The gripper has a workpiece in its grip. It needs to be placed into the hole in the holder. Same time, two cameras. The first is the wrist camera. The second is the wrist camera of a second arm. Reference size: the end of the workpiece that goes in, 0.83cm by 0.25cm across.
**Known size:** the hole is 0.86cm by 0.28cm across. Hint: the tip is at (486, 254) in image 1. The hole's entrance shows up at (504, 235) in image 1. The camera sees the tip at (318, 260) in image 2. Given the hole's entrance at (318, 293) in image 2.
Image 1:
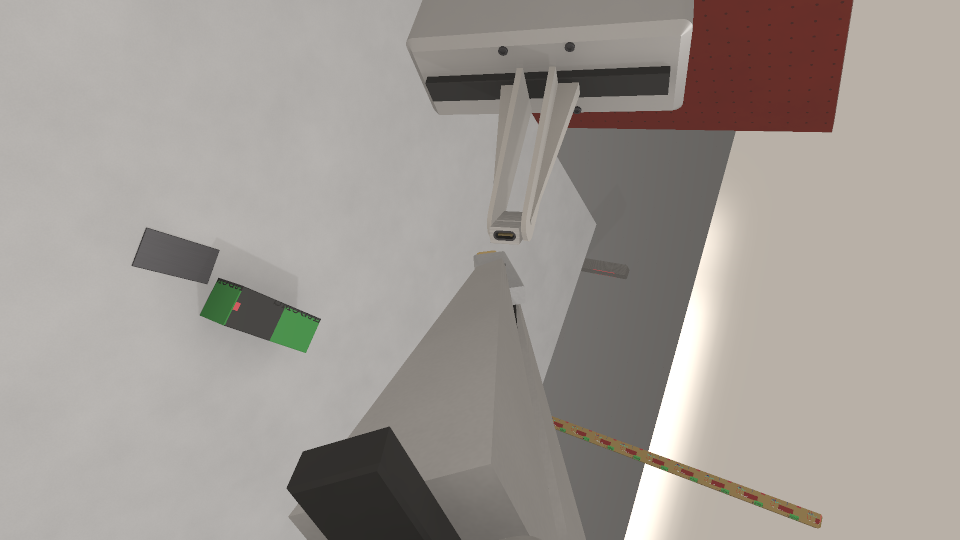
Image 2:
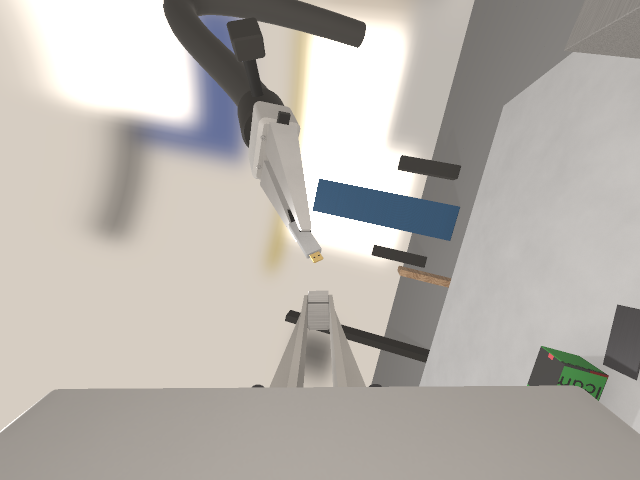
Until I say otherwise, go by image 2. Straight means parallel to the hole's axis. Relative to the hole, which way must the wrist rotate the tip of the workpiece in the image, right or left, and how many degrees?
Left, 28 degrees
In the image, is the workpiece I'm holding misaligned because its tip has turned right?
Yes
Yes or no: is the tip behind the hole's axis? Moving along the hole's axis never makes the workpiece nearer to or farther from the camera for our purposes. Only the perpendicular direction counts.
No
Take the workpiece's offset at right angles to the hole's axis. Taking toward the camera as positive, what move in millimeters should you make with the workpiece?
-1.7 mm
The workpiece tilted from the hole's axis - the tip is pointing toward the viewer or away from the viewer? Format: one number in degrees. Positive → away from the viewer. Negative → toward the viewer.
1
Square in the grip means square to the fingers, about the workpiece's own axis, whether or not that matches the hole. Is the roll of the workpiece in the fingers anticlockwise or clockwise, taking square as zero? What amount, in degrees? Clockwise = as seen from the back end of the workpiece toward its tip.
Clockwise, 18°
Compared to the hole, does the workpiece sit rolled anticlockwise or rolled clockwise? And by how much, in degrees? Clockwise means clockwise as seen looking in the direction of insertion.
Anticlockwise, 1°
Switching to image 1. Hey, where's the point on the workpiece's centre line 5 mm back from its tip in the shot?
(488, 258)
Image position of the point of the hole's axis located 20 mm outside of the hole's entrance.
(491, 252)
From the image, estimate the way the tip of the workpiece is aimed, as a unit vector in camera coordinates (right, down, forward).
[-0.16, -0.38, 0.91]
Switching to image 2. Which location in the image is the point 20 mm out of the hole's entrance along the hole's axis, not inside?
(318, 268)
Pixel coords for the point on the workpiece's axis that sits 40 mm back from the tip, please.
(295, 224)
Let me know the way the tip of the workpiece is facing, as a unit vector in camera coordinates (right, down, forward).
[0.47, 0.71, -0.53]
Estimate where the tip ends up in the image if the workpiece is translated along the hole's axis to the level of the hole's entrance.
(318, 292)
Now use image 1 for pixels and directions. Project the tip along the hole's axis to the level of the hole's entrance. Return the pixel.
(503, 232)
